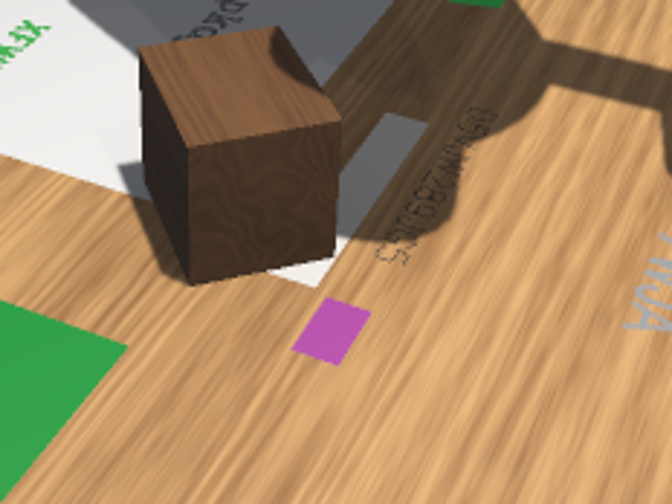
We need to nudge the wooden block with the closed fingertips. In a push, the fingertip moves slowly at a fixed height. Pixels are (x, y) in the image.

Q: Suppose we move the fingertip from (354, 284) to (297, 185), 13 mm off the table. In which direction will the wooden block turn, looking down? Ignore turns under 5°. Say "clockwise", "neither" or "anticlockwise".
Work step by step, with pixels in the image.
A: In the image, it goes mostly up.
The center of mass is at (236, 151). Projected to the push's height, it's at (236, 164).
The push's line passes right of the center of mass.
Pushing up, right of the center of mass, turns it counterclockwise.
Answer: anticlockwise
